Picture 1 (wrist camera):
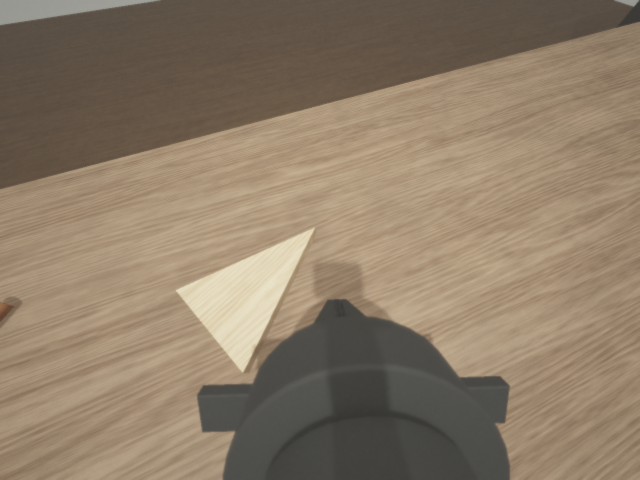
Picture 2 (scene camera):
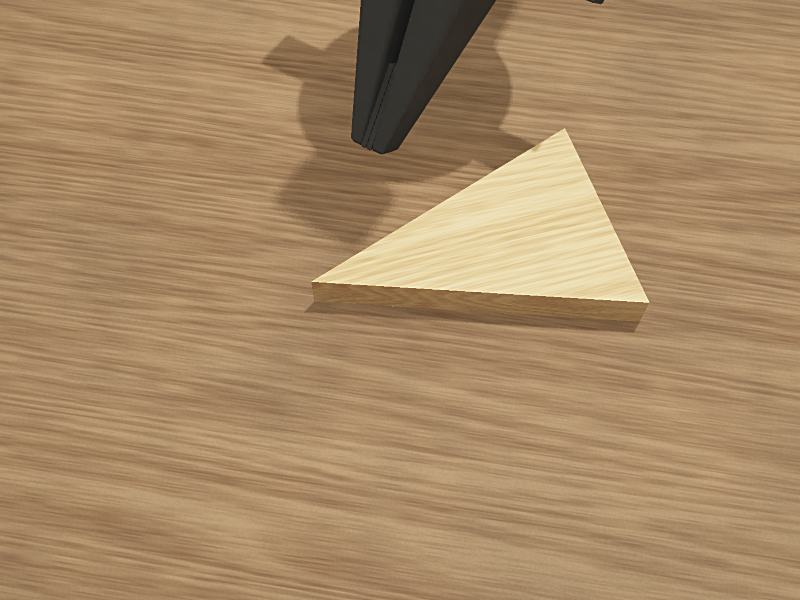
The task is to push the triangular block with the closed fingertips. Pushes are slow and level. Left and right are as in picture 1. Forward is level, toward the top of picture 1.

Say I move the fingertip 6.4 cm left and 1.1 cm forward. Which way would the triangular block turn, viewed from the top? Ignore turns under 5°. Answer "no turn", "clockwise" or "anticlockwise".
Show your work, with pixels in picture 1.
The push goes from (337, 308) to (250, 294).
In picture 1, it goes mostly left.
The center of mass is at (250, 292).
The push's line passes through the center of mass.
Pushing left, through the center of mass, slides it with almost no turn.
Answer: no turn

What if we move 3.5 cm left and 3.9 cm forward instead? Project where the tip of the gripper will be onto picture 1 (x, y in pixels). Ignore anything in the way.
(292, 260)

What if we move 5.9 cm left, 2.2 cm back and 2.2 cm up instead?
(241, 337)

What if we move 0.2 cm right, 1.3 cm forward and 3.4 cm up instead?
(342, 273)

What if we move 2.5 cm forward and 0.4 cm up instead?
(336, 273)

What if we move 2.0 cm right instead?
(365, 308)
